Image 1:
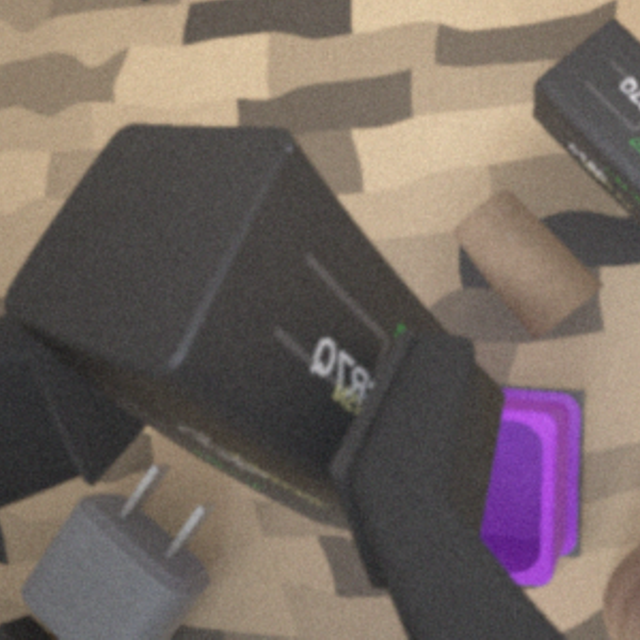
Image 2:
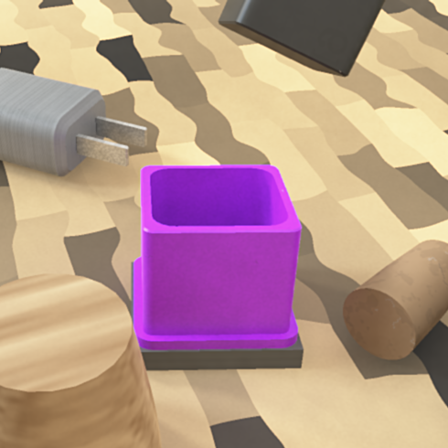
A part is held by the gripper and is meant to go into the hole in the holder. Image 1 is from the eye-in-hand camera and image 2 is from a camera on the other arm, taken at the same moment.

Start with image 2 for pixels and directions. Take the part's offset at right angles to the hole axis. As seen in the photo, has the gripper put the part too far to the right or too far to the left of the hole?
It has put it too far to the right.
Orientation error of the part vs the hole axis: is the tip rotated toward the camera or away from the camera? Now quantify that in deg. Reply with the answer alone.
toward, 19°
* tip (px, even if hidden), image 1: (404, 456)
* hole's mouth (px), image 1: (453, 491)
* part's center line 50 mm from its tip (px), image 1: (146, 236)
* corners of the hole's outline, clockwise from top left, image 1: (375, 401), (544, 423), (539, 576), (367, 549)
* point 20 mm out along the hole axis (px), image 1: (422, 513)
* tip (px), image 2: (278, 49)
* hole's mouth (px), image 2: (215, 194)
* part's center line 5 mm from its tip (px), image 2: (289, 26)
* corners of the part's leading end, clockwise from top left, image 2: (217, 23), (237, 24), (348, 77), (313, 70)
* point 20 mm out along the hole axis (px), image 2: (220, 111)
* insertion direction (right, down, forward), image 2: [-0.01, 0.85, 0.52]
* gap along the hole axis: 33.7 mm
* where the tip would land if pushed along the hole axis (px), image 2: (265, 196)
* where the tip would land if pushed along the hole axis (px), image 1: (461, 433)
